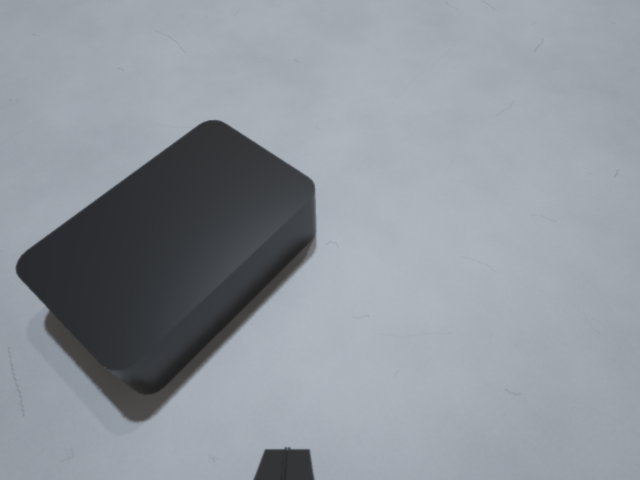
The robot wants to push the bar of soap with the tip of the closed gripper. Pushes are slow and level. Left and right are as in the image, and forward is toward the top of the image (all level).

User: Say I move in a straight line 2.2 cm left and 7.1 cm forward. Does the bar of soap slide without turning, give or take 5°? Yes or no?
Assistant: No
